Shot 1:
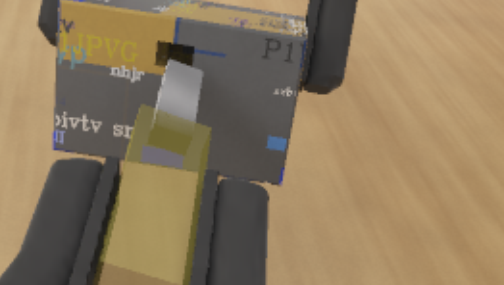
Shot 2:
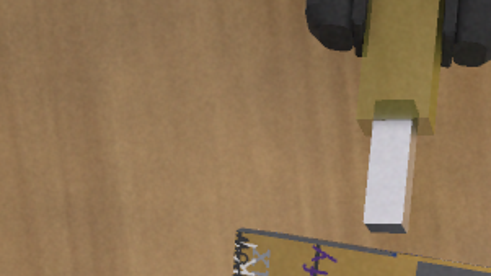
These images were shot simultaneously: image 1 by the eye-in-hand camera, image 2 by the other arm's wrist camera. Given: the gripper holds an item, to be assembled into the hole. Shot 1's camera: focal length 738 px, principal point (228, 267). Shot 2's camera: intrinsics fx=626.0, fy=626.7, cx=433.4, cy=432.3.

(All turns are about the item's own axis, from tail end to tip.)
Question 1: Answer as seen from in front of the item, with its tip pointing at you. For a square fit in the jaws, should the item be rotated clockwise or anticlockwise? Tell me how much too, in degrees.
Clockwise, 14°

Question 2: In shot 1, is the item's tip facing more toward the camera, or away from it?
Away
